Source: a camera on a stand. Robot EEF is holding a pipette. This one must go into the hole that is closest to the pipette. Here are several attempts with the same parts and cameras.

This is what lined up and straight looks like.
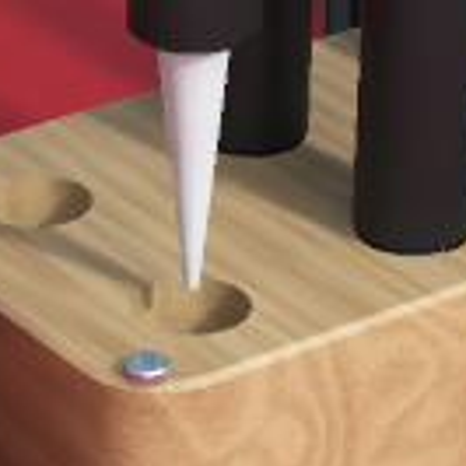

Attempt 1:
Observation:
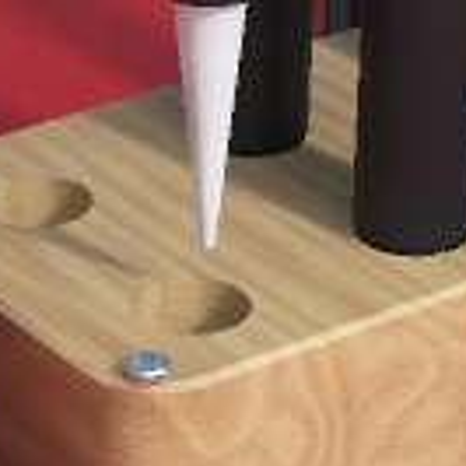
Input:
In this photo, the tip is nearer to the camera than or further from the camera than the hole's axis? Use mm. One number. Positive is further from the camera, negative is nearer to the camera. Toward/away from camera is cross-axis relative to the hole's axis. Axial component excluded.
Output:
0.5
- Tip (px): (207, 244)
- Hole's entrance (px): (191, 305)
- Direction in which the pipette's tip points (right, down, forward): [0.02, 0.78, 0.62]
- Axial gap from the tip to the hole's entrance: 8.9 mm

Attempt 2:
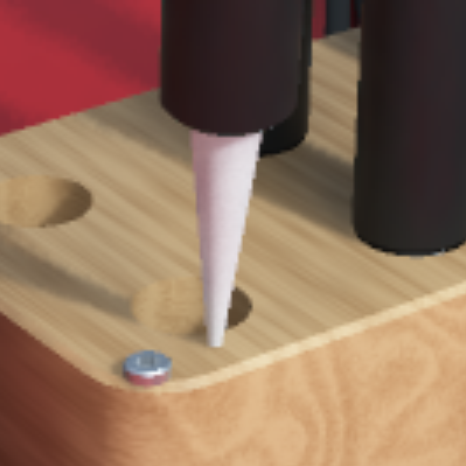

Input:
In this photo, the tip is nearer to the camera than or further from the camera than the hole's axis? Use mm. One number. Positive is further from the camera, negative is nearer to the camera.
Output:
-10.6
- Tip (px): (214, 343)
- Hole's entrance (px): (191, 305)
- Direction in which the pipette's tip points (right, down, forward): [-0.01, 0.70, 0.71]
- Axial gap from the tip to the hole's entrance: 0.3 mm

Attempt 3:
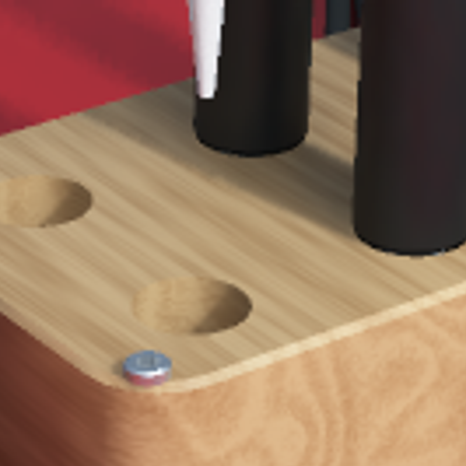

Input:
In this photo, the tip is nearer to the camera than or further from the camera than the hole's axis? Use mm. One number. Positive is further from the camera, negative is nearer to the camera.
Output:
1.0
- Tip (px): (206, 95)
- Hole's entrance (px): (191, 305)
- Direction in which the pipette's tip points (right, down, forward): [0.03, 0.84, 0.54]
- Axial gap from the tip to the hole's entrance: 29.7 mm

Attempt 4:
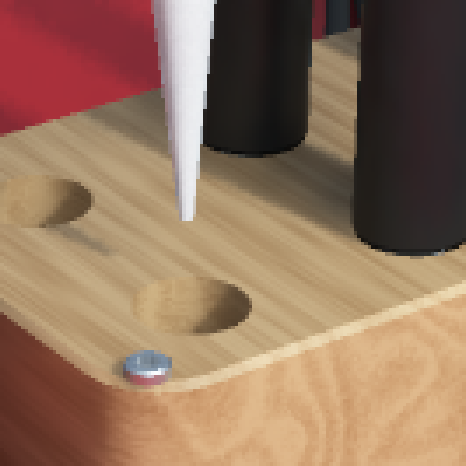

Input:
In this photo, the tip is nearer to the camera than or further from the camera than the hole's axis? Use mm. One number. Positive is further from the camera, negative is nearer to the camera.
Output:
5.1
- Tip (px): (185, 218)
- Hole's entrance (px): (191, 305)
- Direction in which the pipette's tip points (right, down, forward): [0.03, 0.87, 0.49]
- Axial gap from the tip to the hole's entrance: 10.3 mm

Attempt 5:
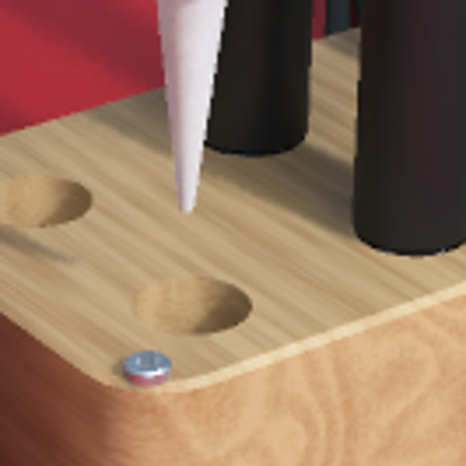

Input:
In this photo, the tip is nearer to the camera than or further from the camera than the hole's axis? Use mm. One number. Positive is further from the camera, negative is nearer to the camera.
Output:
-2.3
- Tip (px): (186, 207)
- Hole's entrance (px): (191, 305)
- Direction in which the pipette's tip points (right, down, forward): [0.01, 0.68, 0.73]
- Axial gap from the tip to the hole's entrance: 15.5 mm

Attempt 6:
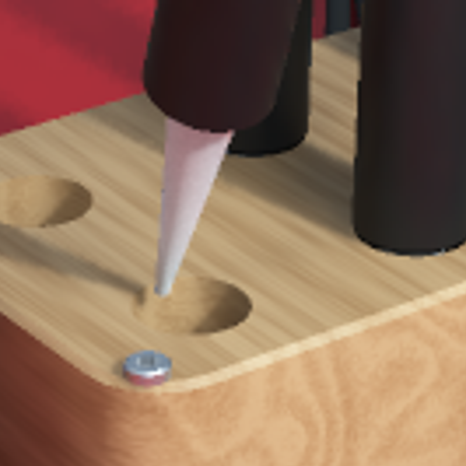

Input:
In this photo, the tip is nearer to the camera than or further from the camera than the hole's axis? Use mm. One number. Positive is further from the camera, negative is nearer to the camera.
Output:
1.9
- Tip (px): (161, 291)
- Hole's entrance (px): (191, 305)
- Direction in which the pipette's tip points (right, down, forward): [-0.13, 0.55, 0.83]
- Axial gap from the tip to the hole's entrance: 1.1 mm

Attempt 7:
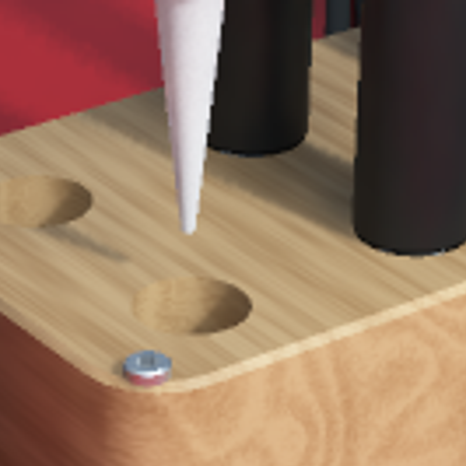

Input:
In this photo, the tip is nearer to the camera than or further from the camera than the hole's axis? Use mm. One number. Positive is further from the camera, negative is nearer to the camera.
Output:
4.7
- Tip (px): (187, 229)
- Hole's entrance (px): (191, 305)
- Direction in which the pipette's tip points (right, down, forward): [0.02, 0.78, 0.62]
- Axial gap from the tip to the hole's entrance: 8.8 mm
